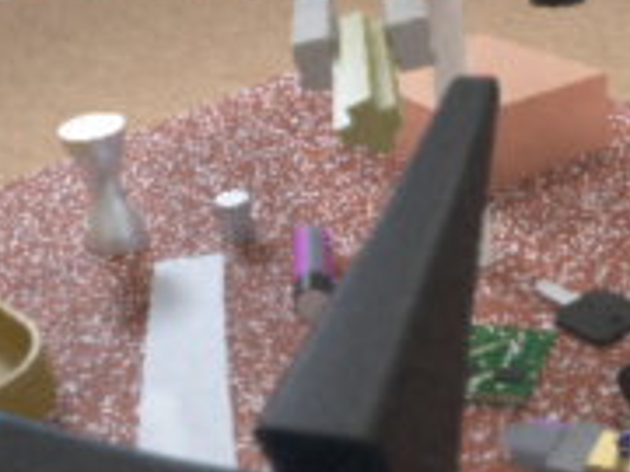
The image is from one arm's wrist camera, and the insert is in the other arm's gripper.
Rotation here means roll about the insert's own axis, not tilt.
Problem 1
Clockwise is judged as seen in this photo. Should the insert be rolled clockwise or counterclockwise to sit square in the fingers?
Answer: clockwise

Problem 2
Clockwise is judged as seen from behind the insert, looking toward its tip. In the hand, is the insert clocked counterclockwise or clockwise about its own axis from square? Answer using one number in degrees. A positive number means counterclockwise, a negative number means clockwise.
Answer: -11.7

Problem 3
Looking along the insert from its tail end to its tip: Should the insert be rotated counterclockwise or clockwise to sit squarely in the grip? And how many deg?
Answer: counterclockwise, 11.7°

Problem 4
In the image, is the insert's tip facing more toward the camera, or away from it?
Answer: toward
